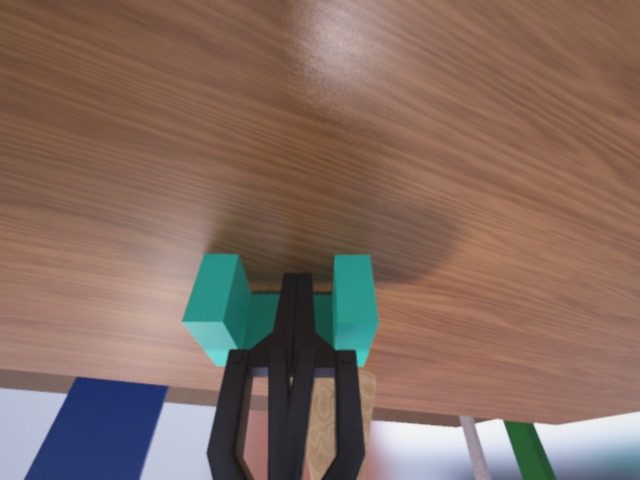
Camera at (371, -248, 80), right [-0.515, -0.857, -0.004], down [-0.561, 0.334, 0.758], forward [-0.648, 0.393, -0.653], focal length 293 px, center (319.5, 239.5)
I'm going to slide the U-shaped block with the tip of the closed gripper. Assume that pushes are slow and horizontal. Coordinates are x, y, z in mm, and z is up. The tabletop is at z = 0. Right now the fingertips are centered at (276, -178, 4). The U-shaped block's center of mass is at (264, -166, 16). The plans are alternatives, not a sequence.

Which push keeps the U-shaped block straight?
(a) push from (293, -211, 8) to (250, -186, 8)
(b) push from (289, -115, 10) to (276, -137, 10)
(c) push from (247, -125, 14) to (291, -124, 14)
(b)

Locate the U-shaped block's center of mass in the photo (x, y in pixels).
(289, 318)

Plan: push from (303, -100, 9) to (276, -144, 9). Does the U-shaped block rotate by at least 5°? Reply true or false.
false

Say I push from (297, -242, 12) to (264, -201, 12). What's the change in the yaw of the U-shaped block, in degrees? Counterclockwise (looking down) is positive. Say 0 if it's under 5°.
-11
